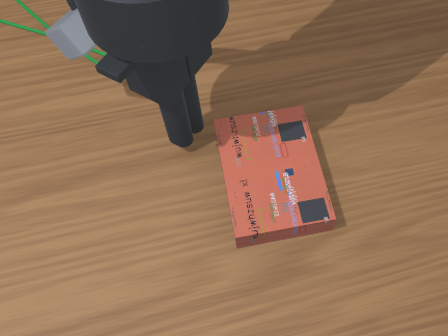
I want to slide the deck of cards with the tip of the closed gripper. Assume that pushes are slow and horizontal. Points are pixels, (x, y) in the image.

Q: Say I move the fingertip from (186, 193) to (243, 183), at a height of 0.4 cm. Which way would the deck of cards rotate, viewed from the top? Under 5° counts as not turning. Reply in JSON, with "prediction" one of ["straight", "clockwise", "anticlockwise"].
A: {"prediction": "straight"}
